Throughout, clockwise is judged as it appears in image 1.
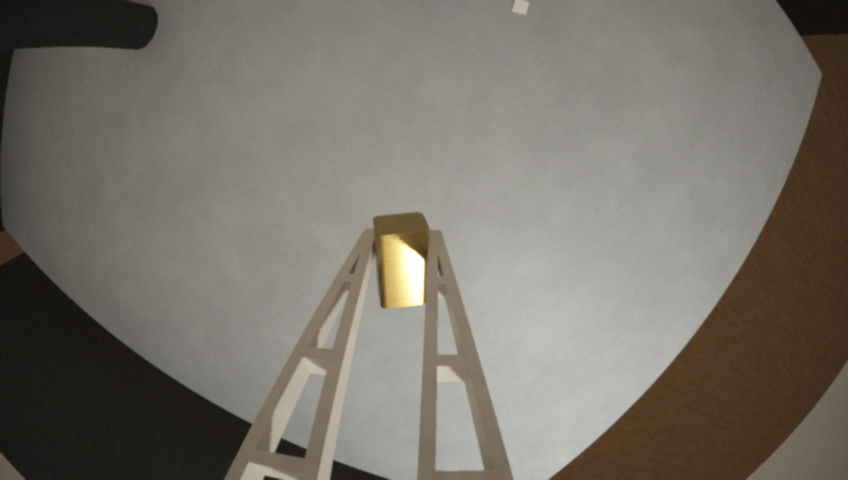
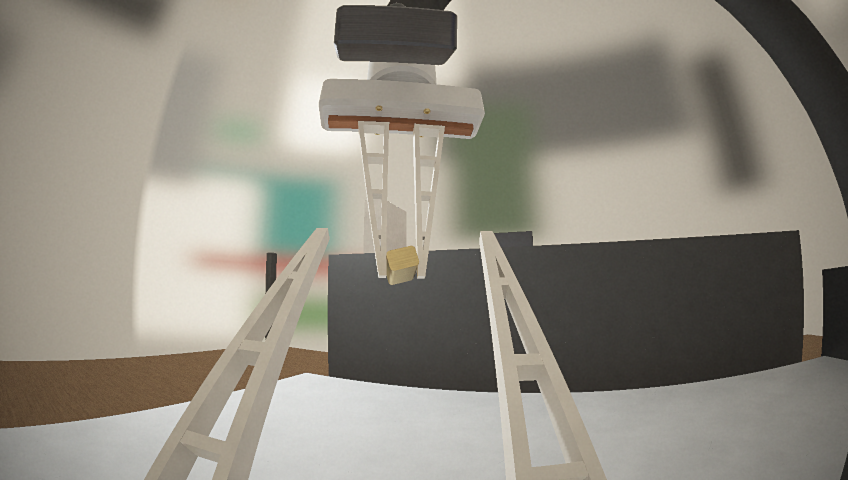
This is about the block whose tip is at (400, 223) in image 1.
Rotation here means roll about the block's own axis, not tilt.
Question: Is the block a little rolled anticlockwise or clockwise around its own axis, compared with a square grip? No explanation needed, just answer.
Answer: Anticlockwise
